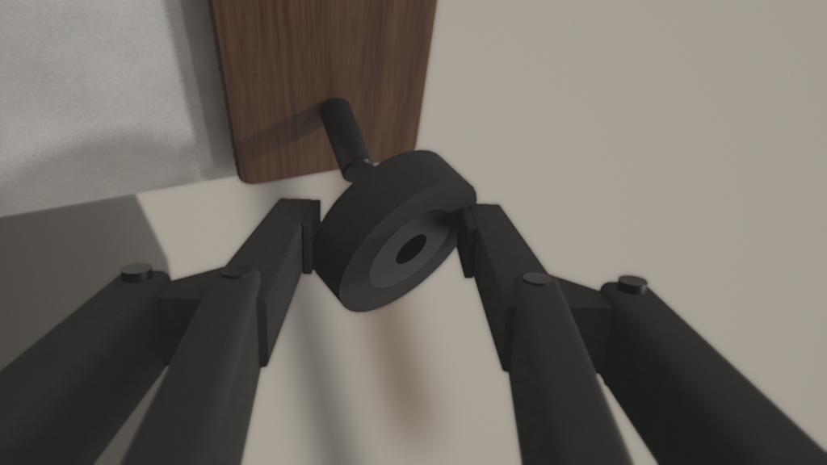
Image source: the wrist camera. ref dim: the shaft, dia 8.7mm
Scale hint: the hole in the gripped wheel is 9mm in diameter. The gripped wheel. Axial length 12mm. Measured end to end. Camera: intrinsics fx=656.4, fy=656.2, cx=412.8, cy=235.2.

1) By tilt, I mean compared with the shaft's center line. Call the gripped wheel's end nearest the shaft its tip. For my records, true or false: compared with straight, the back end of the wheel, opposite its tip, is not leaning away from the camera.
False
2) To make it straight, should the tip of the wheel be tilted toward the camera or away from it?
The tip should be tilted 6° away from the camera.
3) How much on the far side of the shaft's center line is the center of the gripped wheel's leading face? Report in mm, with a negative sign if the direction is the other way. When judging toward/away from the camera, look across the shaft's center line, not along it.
-2.9
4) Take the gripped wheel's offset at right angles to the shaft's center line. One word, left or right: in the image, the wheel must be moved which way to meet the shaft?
left
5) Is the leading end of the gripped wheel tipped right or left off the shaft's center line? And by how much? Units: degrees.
left, 19°
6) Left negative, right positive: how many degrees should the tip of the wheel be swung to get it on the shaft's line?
19°
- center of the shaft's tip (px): (359, 172)
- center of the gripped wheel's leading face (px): (380, 216)
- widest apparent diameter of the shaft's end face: 29 px
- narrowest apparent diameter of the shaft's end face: 19 px
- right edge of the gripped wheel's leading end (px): (444, 166)
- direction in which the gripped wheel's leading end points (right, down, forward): [-0.63, -0.65, 0.42]
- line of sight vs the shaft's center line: 50°
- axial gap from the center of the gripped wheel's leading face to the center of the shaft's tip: 17.1 mm
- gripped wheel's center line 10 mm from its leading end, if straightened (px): (393, 250)
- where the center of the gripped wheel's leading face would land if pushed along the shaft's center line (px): (359, 164)
